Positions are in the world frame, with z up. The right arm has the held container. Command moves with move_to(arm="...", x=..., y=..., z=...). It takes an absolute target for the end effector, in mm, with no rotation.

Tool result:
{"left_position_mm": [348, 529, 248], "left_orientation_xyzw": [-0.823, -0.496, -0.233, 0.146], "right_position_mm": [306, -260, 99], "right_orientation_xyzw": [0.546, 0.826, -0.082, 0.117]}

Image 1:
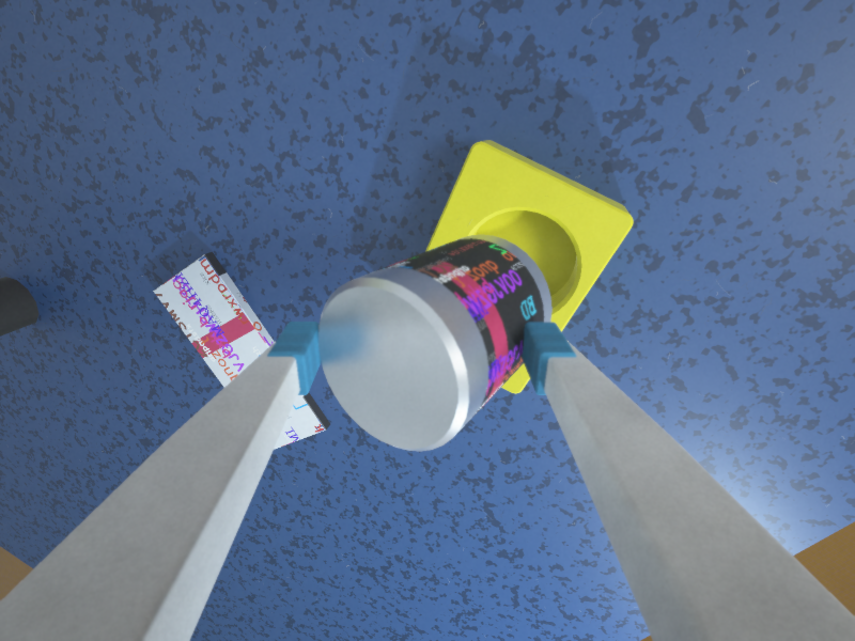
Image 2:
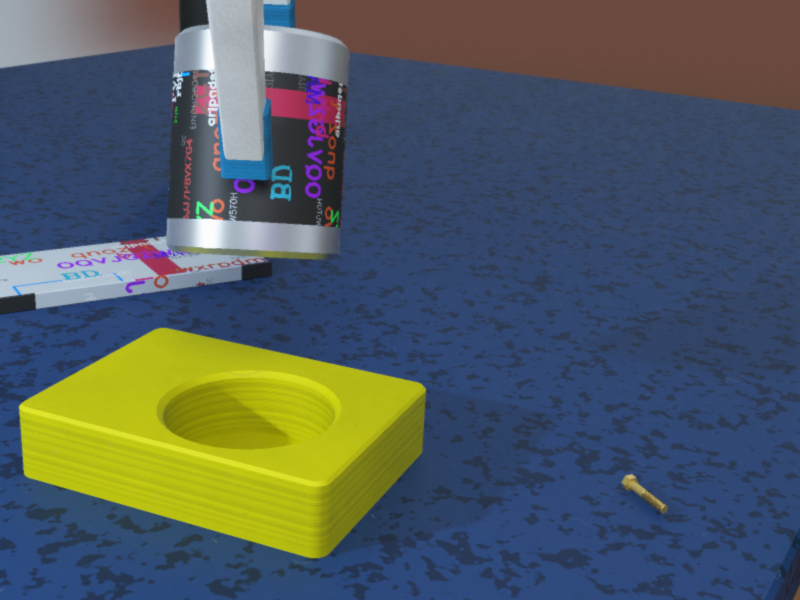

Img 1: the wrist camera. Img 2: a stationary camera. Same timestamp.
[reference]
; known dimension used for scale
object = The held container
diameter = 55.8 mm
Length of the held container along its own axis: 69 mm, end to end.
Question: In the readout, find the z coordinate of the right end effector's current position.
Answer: 99 mm

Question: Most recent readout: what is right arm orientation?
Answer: [0.546, 0.826, -0.082, 0.117]

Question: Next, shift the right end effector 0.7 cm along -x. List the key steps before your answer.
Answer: Now at [306, -260, 99]
Move by [-7, 0, 0]
x: 306 - 7 = 299
y: -260 + 0 = -260
z: 99 + 0 = 99
Final answer: move_to(arm="right", x=299, y=-260, z=99)
